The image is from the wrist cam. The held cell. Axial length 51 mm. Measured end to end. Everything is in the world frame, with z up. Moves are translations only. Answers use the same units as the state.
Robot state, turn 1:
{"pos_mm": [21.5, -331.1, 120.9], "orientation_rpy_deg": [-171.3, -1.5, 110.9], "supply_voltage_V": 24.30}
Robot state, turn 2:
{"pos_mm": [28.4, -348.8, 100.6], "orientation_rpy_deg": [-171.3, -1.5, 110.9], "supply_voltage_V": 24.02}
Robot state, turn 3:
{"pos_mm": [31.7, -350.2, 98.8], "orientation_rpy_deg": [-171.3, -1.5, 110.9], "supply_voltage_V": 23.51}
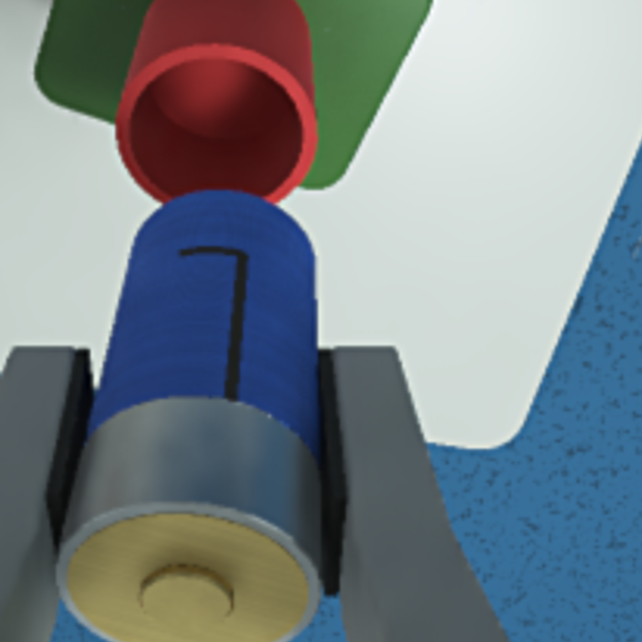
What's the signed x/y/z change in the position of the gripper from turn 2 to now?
[3.3, -1.4, -1.8]
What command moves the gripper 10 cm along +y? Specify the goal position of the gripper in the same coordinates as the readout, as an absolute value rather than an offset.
[31.7, -250.2, 98.8]
